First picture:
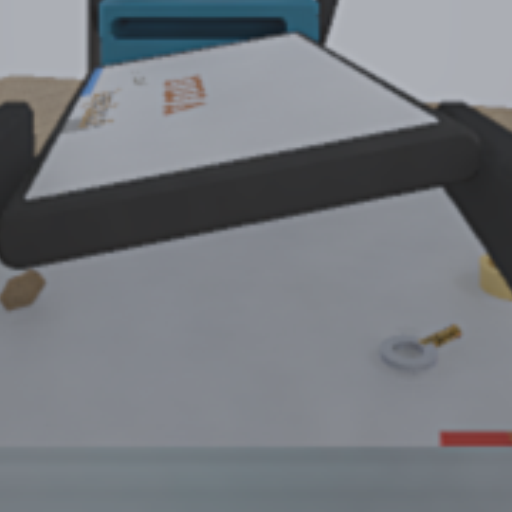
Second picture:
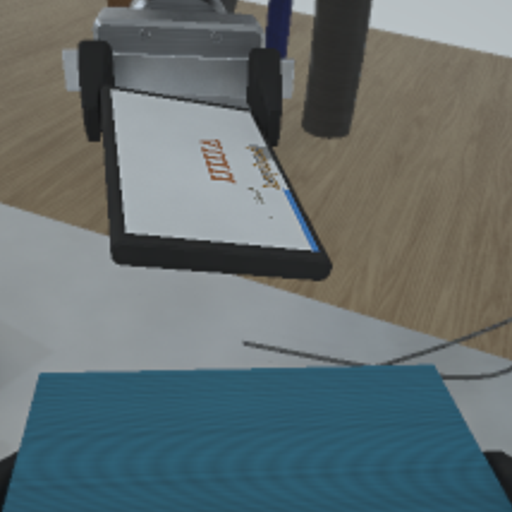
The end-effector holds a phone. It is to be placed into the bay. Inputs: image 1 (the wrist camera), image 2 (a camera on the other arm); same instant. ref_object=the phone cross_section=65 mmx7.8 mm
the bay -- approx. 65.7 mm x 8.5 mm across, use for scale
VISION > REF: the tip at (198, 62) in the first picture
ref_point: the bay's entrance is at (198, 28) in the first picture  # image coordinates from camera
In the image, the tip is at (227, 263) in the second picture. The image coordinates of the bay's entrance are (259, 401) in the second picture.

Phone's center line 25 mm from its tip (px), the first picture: (203, 76)
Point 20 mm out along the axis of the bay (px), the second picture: (250, 346)
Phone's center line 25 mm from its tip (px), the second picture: (214, 219)
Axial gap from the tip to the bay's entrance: 58 mm
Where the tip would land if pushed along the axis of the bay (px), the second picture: (247, 395)
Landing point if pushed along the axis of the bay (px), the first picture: (205, 24)
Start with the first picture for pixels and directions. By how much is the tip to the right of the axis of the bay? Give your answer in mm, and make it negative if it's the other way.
+3
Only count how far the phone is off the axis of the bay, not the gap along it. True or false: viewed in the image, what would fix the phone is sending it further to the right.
False
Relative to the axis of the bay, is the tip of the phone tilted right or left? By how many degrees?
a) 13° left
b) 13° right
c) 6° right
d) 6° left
d
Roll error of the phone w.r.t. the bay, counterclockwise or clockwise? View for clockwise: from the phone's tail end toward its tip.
Counterclockwise
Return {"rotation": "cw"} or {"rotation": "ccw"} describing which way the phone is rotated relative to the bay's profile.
{"rotation": "ccw"}
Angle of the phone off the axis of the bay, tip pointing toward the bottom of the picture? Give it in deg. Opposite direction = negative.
+5
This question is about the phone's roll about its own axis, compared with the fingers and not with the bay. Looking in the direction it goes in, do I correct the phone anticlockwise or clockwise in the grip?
clockwise
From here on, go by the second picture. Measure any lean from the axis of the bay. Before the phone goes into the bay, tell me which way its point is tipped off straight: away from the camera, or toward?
Away
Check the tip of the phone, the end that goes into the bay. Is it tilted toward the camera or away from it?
Away from it
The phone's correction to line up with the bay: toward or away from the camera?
Away
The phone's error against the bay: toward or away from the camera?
Toward
